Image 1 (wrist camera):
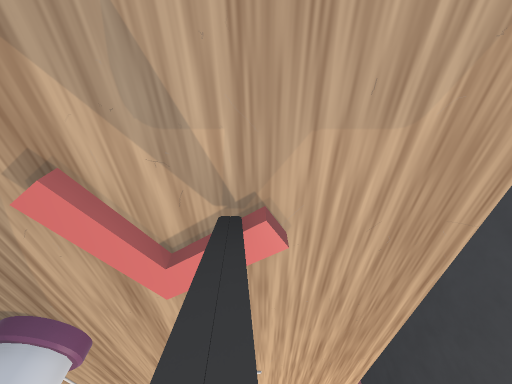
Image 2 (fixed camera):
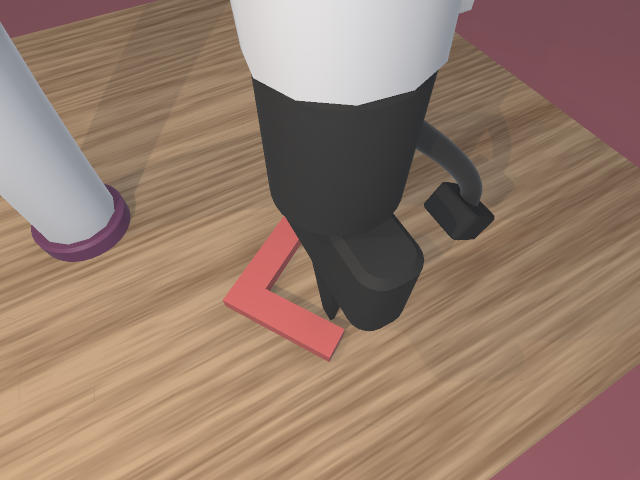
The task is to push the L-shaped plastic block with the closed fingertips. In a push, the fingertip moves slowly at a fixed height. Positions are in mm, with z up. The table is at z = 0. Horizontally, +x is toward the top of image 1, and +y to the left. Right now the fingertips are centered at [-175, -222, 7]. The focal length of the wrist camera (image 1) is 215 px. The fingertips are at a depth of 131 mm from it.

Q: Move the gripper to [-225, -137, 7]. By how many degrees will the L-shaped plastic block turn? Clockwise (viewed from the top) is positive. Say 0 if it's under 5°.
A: 0

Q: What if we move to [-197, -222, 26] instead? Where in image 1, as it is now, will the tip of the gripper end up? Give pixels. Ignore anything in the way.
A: [230, 268]

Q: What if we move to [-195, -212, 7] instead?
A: [216, 241]
